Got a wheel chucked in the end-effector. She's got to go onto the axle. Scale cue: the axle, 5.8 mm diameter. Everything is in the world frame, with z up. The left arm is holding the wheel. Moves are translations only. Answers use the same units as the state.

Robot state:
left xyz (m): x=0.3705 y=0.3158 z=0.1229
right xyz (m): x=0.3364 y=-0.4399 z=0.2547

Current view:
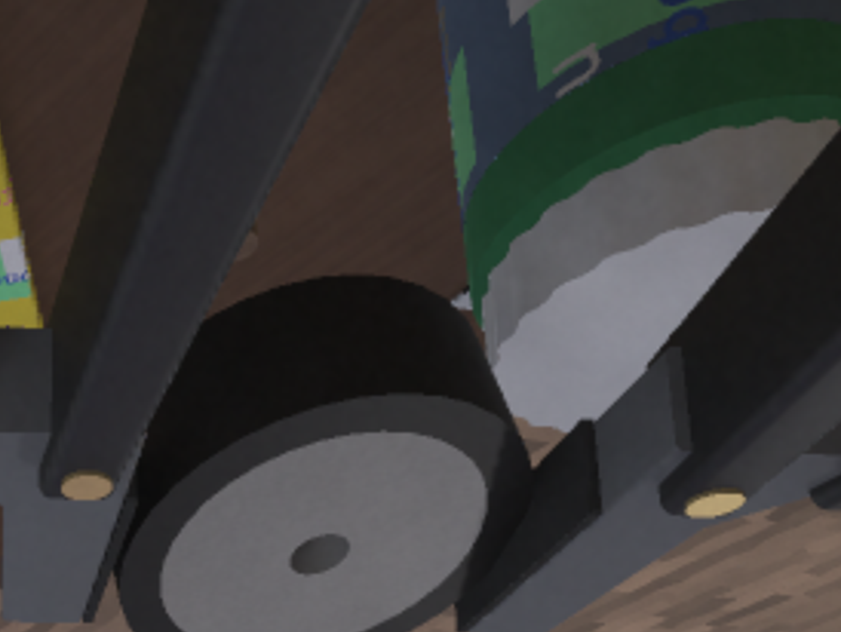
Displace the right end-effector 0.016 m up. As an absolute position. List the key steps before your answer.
Now at x=0.3364 y=-0.4399 z=0.2547
Move by x=0.0000 y=0.0000 z=0.0160
x: 0.3364 + 0.0000 = 0.3364
y: -0.4399 + 0.0000 = -0.4399
z: 0.2547 + 0.0160 = 0.2707
Answer: x=0.3364 y=-0.4399 z=0.2707

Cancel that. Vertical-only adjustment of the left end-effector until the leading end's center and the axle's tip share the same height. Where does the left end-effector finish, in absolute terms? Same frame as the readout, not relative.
x=0.3705 y=0.3158 z=0.0954
